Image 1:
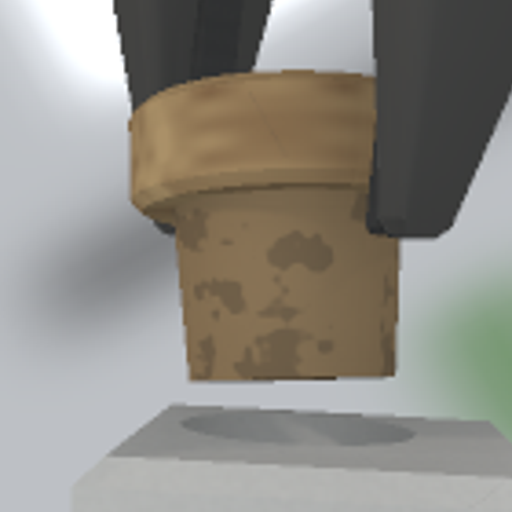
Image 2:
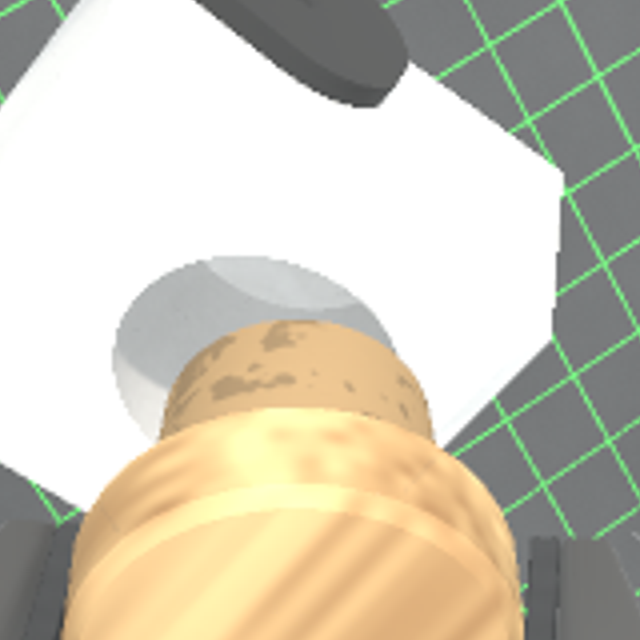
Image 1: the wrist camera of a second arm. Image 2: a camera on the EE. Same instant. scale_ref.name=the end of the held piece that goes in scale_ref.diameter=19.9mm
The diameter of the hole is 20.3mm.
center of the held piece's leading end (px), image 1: (292, 379)
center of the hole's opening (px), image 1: (298, 427)
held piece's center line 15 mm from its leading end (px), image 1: (287, 211)
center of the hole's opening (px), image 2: (258, 377)
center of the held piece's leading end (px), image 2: (298, 428)
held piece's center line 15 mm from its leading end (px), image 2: (297, 571)
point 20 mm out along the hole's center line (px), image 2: (210, 564)
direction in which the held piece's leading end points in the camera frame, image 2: [-0.12, -0.62, 0.77]
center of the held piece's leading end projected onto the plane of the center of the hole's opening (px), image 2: (305, 396)
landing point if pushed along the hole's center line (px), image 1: (290, 422)

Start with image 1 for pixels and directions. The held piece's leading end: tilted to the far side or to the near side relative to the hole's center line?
near side

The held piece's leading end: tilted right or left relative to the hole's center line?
right

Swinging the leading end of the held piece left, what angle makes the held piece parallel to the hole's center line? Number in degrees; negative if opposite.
+4

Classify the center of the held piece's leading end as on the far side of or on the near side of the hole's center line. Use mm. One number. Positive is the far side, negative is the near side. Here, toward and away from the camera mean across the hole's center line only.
+3.5

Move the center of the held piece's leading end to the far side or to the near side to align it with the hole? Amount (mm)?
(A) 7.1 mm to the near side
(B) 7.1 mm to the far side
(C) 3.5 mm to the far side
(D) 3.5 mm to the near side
D

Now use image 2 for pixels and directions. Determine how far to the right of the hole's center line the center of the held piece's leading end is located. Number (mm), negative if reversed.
+3.5

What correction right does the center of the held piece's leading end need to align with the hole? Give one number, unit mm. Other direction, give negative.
-3.5
